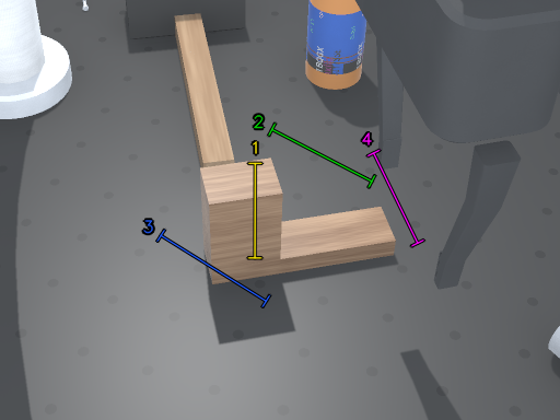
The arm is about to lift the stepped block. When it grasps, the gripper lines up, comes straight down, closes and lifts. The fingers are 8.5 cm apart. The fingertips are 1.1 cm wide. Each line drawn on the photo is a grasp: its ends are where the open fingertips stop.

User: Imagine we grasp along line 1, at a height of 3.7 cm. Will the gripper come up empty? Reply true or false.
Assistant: false
